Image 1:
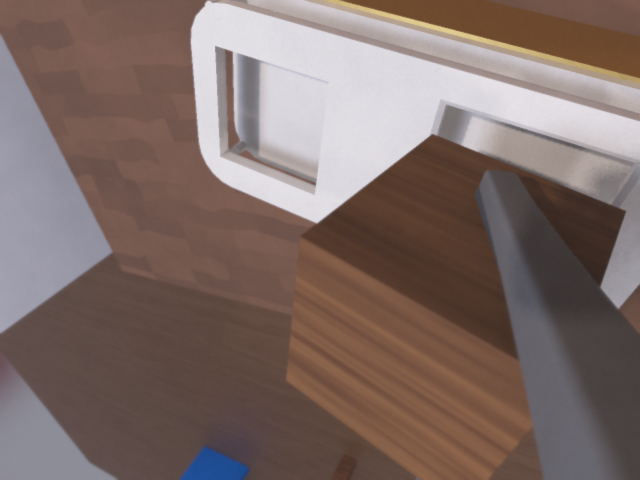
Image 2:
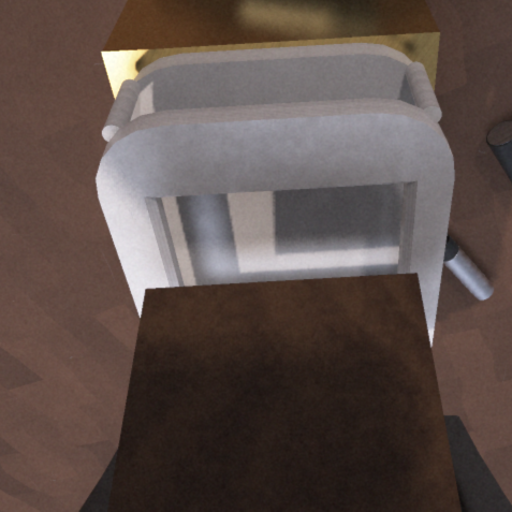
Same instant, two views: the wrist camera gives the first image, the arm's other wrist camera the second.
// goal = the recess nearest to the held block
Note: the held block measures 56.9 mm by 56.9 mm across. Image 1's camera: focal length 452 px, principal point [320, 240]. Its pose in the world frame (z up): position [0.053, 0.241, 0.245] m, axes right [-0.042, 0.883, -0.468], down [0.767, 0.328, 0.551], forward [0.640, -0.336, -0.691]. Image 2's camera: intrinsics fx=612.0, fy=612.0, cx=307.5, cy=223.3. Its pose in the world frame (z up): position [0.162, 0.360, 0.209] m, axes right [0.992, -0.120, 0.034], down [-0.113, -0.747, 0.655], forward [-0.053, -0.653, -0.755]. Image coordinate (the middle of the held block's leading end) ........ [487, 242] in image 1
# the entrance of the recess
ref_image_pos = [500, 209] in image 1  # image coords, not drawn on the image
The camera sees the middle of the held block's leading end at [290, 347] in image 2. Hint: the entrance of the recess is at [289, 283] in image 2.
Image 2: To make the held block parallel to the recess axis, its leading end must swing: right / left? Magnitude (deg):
0.0°

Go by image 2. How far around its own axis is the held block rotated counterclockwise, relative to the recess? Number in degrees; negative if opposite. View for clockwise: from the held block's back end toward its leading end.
0.6

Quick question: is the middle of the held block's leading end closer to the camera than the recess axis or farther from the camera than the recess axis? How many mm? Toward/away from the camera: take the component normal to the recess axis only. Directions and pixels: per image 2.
Farther, 0.1 mm

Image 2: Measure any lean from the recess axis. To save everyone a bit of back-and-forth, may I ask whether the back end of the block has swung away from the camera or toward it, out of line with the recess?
Away
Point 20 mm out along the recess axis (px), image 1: [488, 240]
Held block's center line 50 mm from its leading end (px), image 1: [419, 336]
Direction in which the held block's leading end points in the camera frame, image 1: [0.59, -0.48, 0.65]
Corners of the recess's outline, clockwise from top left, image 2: [154, 202], [408, 187], [396, 346], [196, 358]
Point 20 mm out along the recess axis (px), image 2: [290, 342]
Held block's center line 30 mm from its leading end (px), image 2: [293, 473]
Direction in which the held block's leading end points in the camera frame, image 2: [-0.03, -0.76, 0.65]
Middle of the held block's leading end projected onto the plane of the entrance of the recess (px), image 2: [289, 283]
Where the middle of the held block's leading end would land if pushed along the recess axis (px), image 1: [500, 209]
